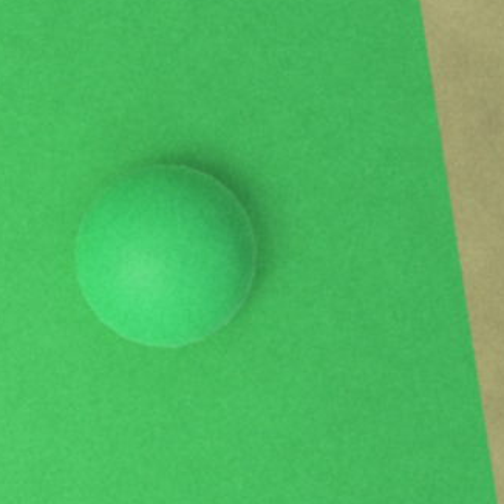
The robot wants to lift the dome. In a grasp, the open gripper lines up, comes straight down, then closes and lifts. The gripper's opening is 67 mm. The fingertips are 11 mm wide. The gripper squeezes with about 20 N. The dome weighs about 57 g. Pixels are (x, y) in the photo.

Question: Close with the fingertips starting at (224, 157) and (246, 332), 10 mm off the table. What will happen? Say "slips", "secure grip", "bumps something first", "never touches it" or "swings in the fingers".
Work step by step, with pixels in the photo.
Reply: Way in: clear.
The fingers overlap it by 19 mm from their tips.
They meet a corner or a slope.
That's too steep for friction to hold.
Answer: slips
